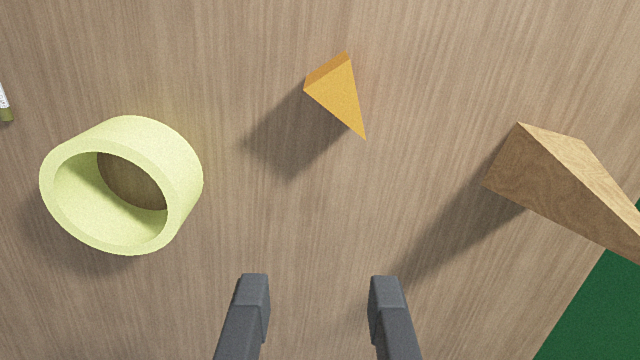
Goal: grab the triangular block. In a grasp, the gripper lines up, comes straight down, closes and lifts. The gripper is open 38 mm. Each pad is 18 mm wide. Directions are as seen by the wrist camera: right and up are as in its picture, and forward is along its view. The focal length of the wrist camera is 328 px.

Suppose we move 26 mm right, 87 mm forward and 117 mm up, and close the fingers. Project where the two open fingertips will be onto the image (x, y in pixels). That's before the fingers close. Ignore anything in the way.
[329, 67] and [388, 68]

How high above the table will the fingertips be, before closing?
16 mm

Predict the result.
A finger hits the triangular block on the way in.

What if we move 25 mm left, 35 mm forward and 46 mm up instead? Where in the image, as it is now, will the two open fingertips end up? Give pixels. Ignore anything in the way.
[229, 174] and [306, 175]

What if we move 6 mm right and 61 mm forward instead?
[296, 256] and [362, 257]

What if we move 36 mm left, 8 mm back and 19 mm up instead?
[165, 248] and [271, 250]

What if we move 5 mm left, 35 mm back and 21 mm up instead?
[231, 260] and [367, 263]
